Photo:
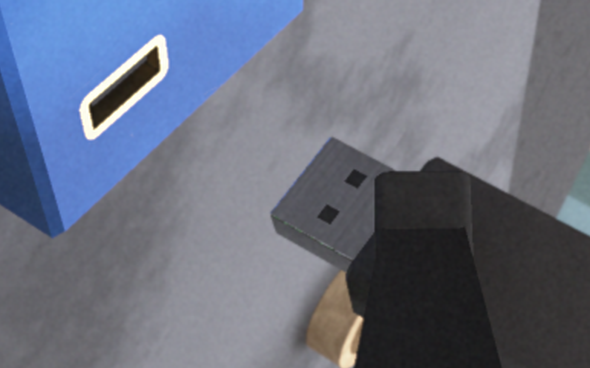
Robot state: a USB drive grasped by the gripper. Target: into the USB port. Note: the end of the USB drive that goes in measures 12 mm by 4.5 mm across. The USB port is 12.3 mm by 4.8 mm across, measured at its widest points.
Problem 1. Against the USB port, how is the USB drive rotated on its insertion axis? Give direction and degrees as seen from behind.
Anticlockwise 10.2°
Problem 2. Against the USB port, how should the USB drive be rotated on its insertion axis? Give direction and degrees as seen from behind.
Clockwise 10.2°
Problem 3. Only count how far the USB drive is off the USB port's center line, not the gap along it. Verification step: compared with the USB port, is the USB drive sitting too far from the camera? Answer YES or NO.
NO
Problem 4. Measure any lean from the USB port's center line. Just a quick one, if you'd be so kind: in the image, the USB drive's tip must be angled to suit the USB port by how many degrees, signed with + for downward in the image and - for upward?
-1.7°
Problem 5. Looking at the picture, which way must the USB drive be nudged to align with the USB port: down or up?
Down
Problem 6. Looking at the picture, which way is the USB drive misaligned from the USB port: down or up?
Up
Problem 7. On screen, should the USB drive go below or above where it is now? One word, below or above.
below
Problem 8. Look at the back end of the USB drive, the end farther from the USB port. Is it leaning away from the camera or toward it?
Toward it
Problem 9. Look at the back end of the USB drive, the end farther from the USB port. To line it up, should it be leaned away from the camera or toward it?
Away
